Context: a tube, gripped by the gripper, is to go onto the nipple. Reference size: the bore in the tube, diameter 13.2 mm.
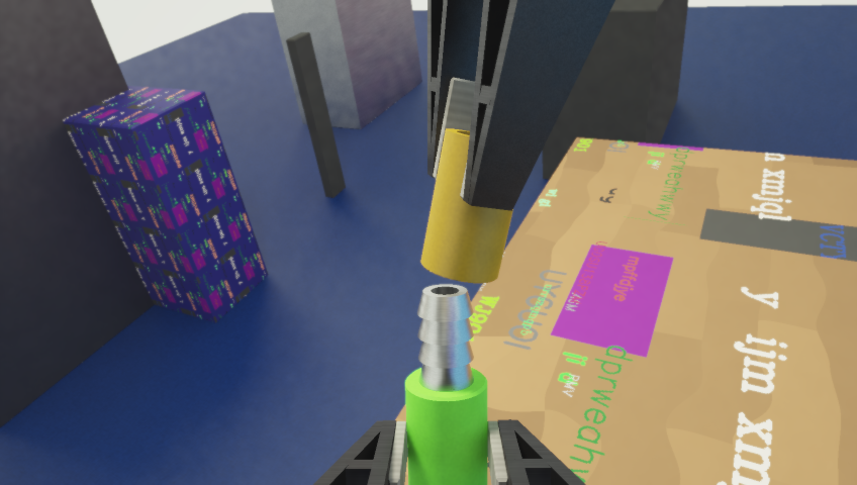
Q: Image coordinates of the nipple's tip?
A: x=444, y=290
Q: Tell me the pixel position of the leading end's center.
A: x=459, y=269
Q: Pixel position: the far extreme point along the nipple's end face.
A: x=445, y=284
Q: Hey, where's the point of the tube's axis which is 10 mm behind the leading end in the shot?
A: x=467, y=227
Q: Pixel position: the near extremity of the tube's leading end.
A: x=459, y=281
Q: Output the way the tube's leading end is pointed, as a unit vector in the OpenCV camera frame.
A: [-0.18, 0.95, 0.26]
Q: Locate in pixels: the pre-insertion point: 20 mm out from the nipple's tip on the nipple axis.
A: x=443, y=202
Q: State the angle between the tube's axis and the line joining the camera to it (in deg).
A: 73
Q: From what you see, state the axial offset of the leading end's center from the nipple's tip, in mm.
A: 4.0
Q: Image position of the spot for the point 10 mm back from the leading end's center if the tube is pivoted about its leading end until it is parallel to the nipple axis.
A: x=458, y=226
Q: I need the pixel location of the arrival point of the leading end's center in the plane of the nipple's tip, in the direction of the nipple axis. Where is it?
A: x=459, y=286
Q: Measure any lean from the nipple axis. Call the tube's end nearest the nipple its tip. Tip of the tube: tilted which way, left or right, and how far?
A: 12° to the left
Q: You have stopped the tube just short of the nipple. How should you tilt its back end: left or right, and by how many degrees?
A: Left, 12°
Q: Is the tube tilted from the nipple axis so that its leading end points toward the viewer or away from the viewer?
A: away
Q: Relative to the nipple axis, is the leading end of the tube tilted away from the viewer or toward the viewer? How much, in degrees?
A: 3 deg away
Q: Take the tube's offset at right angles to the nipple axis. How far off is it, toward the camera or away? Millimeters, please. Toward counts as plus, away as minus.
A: -3.5 mm
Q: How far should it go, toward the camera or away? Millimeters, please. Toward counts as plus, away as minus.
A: +3.5 mm
